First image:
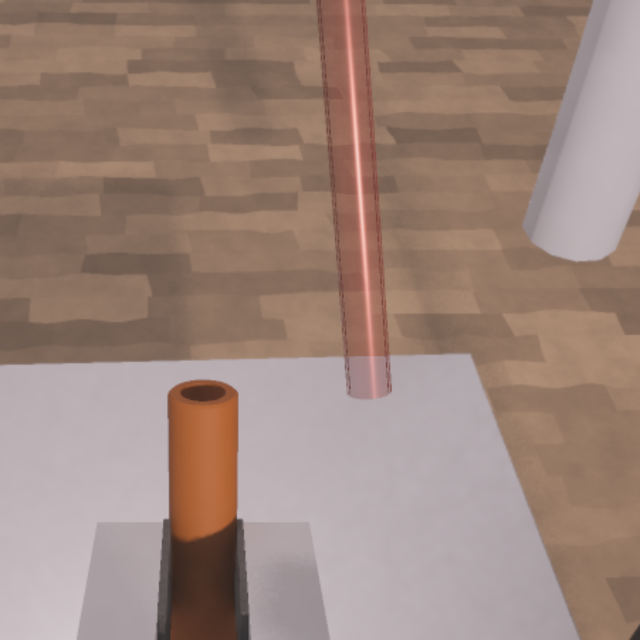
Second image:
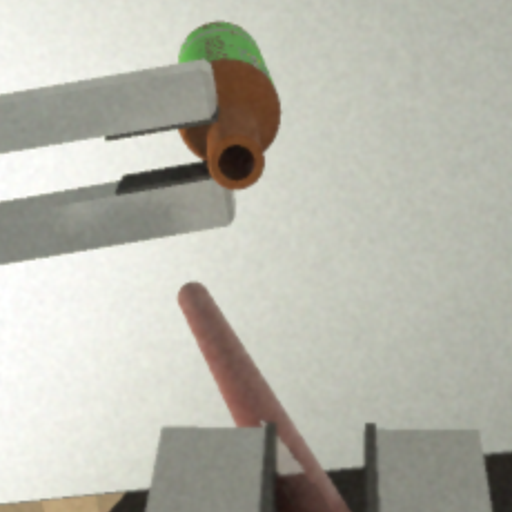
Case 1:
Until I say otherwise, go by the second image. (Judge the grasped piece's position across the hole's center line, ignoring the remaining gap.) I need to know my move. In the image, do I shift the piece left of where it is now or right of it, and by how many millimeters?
Right of it, 7.7 mm

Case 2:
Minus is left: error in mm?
-7.7 mm

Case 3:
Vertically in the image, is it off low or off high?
Low

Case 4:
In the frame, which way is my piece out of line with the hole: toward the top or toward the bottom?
bottom

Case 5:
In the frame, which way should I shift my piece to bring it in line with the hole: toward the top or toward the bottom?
top

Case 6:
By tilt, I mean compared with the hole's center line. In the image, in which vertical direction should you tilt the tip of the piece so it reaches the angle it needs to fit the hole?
Up

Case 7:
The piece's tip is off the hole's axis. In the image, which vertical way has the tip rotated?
Down

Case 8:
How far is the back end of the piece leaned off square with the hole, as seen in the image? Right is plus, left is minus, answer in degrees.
4°

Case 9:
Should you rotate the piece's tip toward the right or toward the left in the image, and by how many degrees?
Toward the right, 4°
